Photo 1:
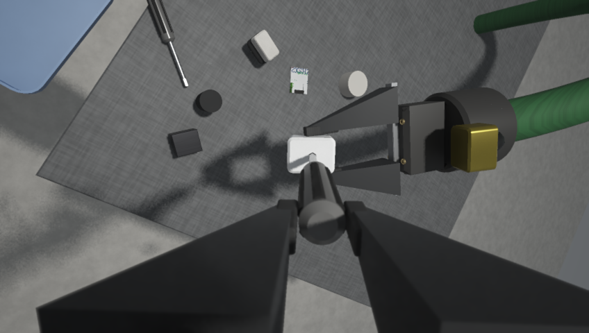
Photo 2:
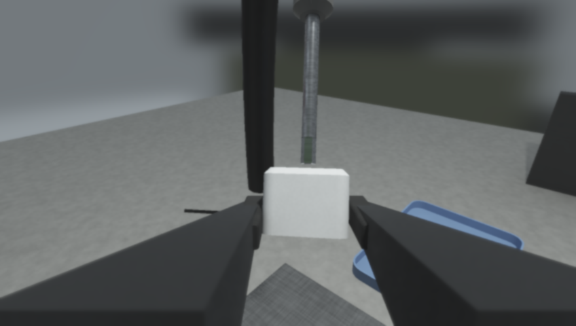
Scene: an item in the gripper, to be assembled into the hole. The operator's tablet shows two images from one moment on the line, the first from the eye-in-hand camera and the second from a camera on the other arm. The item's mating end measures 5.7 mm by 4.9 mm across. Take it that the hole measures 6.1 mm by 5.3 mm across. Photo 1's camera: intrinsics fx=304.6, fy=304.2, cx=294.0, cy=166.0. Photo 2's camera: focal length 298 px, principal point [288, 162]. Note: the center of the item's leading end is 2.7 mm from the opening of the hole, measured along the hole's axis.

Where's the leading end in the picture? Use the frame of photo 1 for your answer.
[312, 156]
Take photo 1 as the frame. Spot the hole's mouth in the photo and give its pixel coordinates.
[312, 156]
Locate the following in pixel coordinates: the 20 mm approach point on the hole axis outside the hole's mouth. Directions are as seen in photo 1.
[313, 161]
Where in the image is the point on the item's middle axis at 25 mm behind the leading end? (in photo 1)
[313, 163]
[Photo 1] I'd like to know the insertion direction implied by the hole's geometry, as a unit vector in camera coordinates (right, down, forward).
[0.03, -0.20, 0.98]
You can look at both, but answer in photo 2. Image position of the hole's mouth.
[307, 171]
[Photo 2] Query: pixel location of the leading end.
[308, 164]
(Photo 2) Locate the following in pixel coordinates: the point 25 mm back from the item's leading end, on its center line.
[310, 99]
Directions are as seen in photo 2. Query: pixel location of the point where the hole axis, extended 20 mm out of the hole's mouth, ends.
[309, 119]
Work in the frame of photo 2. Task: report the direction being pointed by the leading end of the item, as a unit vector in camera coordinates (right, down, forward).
[-0.04, 0.99, -0.10]
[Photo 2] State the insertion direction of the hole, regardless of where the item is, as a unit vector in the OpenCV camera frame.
[-0.04, 0.99, -0.10]
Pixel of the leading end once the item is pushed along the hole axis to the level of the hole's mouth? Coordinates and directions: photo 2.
[307, 171]
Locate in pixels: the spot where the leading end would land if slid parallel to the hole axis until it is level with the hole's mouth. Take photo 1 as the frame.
[312, 156]
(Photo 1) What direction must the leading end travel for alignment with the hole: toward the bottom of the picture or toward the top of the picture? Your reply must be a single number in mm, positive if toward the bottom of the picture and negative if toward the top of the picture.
0.0
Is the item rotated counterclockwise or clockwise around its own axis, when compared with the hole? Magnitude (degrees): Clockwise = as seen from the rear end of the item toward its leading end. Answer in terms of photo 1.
Hard to tell from this view: probably between 11.0° clockwise and 21.0° counterclockwise. A closer look or another angle would help.
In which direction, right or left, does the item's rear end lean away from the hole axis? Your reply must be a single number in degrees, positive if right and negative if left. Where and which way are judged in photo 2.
0.0
